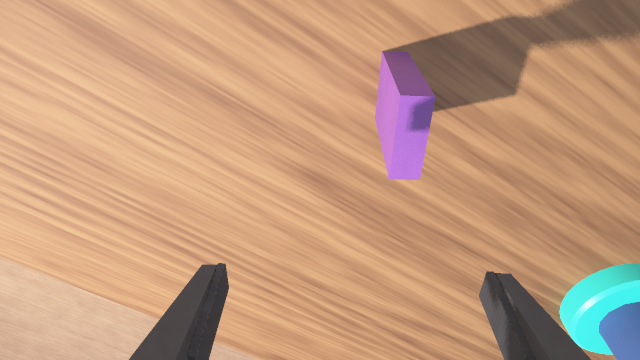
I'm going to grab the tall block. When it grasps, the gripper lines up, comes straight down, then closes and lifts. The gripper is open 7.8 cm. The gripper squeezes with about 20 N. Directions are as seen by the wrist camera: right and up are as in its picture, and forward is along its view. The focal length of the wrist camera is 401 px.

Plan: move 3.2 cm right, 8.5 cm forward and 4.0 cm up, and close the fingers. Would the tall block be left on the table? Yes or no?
No

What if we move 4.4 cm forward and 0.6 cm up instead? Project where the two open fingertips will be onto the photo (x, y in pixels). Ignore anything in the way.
[251, 236] and [439, 242]

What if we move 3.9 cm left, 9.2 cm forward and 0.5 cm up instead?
[194, 225] and [339, 229]

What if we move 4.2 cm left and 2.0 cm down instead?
[89, 340] and [343, 348]
